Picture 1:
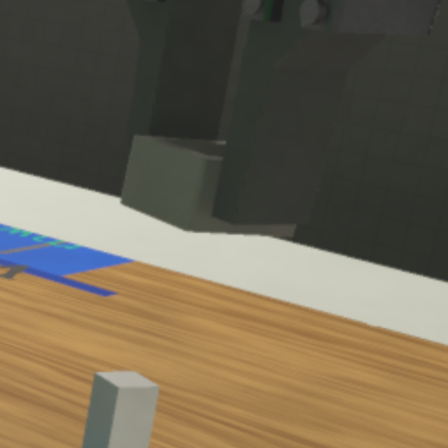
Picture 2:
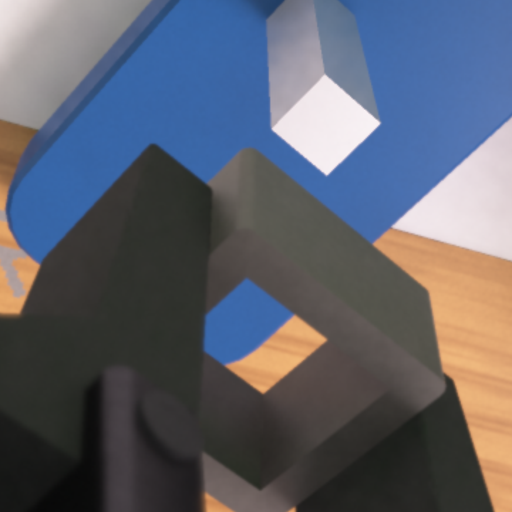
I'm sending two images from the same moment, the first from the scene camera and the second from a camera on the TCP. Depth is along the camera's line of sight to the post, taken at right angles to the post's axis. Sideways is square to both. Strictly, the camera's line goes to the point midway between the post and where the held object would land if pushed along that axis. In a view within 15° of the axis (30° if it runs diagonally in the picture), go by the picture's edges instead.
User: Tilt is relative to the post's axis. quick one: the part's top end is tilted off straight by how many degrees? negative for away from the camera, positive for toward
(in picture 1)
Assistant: -2°
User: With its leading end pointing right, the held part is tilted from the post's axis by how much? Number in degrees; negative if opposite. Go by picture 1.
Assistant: -2
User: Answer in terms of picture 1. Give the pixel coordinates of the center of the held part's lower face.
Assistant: (203, 220)
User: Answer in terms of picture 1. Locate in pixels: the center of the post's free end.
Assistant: (126, 379)
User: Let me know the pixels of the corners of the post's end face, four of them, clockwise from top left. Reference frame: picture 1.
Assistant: (94, 372), (134, 371), (159, 386), (119, 387)
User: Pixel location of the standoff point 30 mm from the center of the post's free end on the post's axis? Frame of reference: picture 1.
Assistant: (151, 239)
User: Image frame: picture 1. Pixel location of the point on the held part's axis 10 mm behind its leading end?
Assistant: (215, 170)
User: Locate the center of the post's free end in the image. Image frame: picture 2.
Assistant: (325, 126)
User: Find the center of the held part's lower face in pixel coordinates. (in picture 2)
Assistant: (257, 298)
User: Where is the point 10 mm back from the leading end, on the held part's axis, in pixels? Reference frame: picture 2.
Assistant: (255, 361)
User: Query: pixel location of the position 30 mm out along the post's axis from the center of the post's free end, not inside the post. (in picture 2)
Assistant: (343, 250)
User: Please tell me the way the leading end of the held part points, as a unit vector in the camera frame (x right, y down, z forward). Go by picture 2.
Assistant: [0.04, -0.56, 0.83]
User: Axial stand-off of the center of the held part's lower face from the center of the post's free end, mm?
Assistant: 35 mm
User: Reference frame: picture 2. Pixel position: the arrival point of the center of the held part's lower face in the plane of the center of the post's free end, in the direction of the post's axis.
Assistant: (254, 144)
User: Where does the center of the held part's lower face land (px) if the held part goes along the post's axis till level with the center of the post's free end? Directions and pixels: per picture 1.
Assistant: (172, 386)
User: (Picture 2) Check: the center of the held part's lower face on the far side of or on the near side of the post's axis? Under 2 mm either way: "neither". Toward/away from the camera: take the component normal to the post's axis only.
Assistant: neither
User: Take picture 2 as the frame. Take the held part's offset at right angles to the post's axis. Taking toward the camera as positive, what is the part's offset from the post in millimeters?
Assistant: -2 mm
